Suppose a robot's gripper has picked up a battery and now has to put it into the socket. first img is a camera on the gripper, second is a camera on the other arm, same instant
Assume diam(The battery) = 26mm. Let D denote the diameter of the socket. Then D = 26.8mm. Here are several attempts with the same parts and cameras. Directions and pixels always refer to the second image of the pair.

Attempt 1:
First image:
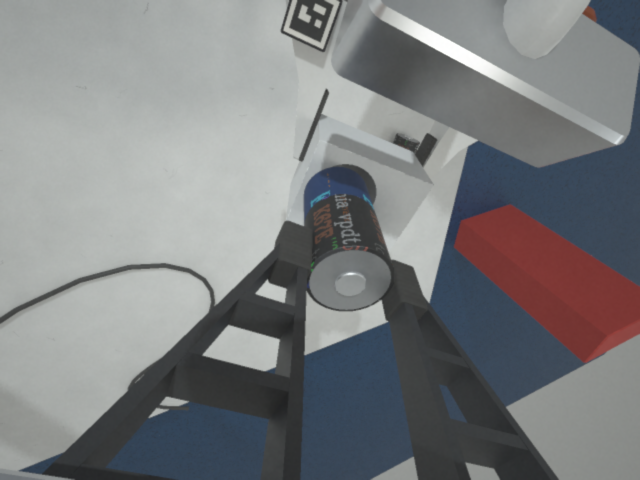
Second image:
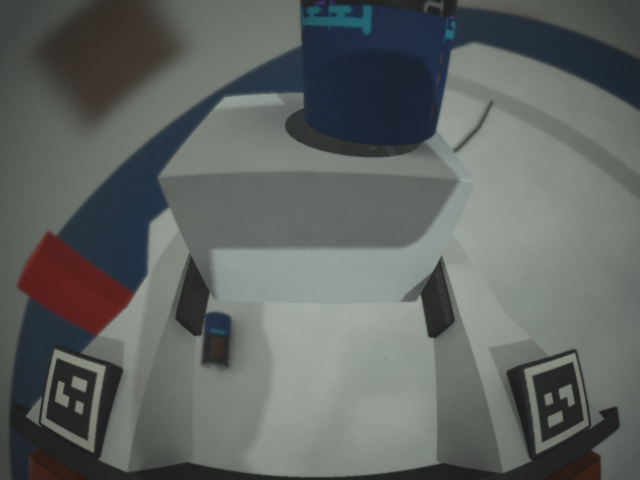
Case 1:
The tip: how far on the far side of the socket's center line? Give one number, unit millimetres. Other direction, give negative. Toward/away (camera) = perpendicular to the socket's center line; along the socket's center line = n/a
2
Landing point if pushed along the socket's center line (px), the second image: (370, 122)

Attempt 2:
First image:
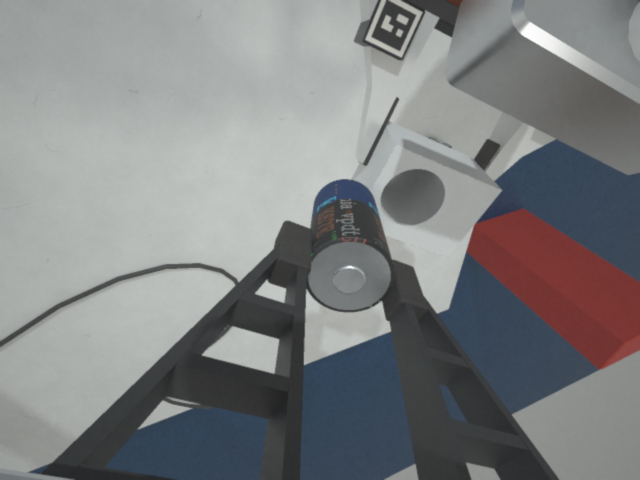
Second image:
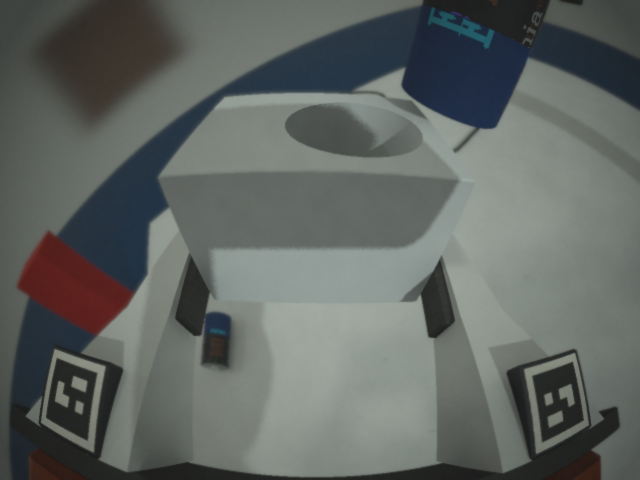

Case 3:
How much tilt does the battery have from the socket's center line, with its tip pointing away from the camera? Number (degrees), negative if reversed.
4

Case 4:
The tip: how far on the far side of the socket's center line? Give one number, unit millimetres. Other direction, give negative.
21
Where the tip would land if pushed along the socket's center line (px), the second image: (447, 113)

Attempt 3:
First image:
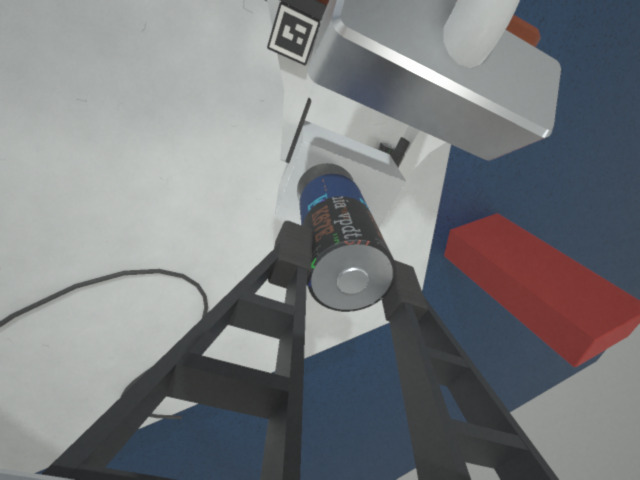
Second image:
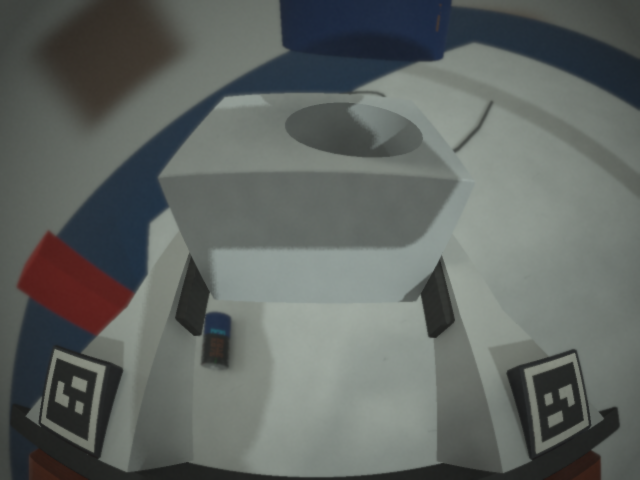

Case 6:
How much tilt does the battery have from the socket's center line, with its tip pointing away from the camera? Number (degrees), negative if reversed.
3

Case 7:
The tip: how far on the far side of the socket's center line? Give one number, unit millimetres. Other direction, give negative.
-2
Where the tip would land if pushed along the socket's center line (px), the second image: (355, 128)

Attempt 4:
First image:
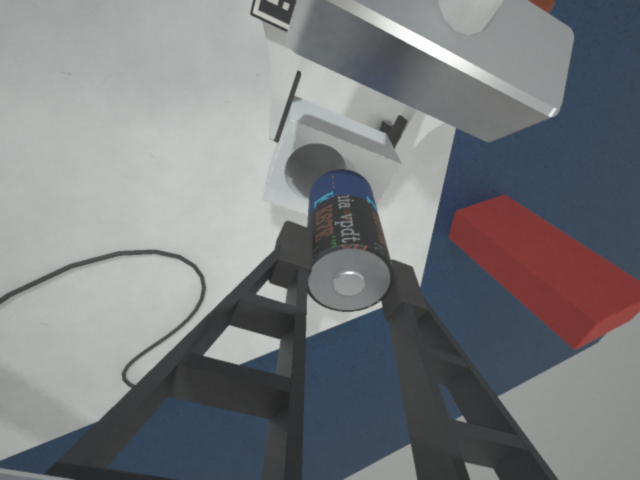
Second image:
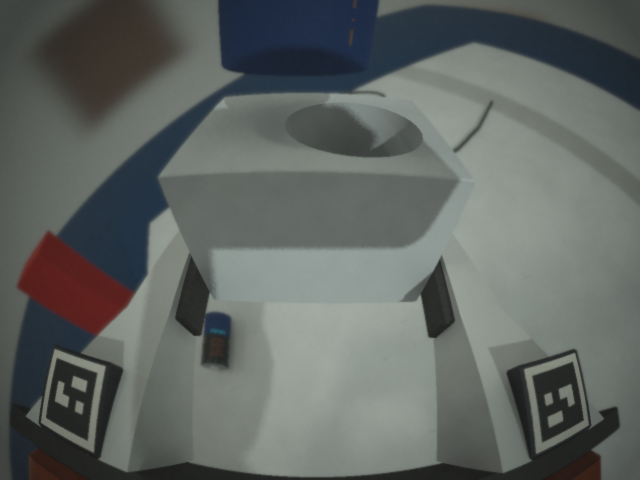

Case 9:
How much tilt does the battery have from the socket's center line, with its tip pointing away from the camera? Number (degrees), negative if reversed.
1

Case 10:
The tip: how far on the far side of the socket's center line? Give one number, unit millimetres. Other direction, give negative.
1
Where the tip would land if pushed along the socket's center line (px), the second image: (296, 120)
